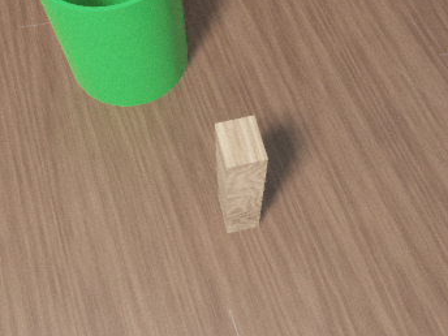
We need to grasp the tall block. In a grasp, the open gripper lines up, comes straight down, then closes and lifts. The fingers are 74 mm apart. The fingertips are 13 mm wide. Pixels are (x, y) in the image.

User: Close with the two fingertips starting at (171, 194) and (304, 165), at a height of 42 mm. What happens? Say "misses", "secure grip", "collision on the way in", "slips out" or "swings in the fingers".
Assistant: secure grip
